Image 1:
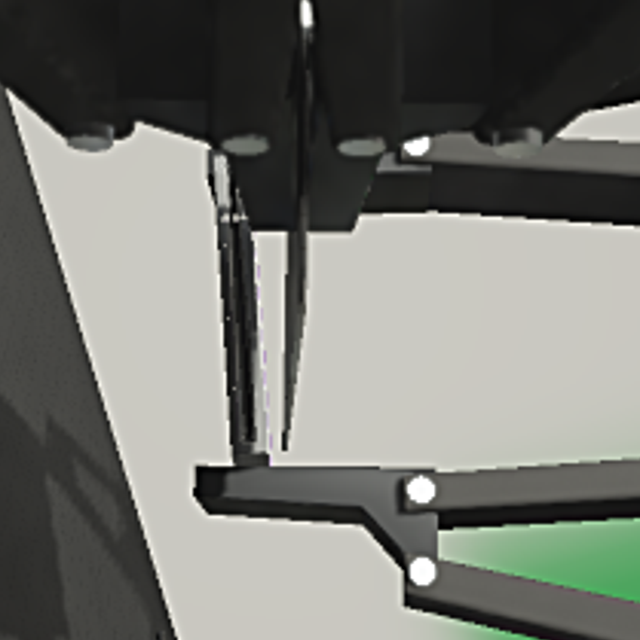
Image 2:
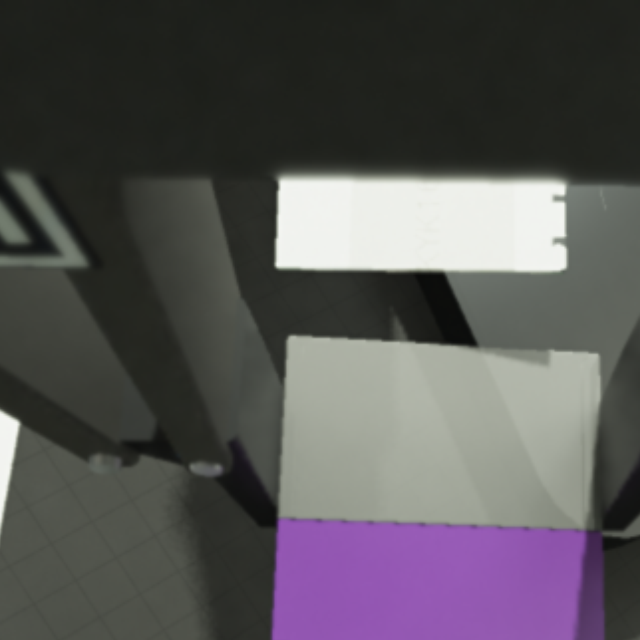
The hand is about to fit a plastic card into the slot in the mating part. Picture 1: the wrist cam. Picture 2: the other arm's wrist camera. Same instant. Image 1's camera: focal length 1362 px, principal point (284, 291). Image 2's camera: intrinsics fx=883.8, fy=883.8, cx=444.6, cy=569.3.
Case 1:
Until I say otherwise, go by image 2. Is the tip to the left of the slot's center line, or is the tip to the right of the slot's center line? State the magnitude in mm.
left, 5 mm
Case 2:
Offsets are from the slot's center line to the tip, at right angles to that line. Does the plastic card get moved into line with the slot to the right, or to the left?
right
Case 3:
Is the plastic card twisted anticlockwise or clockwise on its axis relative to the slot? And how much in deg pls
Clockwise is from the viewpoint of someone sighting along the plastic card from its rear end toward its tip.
clockwise, 5 deg
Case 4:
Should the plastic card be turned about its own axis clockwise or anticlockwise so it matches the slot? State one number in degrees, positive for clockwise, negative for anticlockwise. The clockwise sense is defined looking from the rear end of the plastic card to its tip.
-5
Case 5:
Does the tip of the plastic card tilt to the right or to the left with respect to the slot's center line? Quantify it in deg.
0 deg
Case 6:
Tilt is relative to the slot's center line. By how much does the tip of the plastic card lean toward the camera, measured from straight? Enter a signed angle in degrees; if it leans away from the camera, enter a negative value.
-2°
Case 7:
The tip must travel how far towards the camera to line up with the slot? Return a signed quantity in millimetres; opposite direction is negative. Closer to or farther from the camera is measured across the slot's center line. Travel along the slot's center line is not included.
-9
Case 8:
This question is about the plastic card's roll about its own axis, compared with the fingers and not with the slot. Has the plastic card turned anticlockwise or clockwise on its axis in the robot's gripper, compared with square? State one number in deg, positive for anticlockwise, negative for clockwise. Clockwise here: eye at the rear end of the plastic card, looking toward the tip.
0
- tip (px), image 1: (287, 303)
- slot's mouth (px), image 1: (239, 298)
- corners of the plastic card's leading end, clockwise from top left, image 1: (287, 172), (292, 172), (287, 443), (282, 443)
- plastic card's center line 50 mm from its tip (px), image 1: (296, 201)
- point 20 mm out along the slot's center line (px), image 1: (234, 263)
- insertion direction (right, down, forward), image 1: [0.01, 0.31, 0.95]
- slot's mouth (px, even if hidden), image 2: (444, 351)
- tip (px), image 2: (421, 270)
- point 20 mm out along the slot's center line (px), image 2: (446, 257)
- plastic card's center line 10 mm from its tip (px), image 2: (421, 220)
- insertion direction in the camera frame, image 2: [-0.02, 0.98, -0.18]
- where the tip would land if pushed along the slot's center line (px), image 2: (419, 329)
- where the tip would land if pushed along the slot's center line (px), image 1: (288, 322)
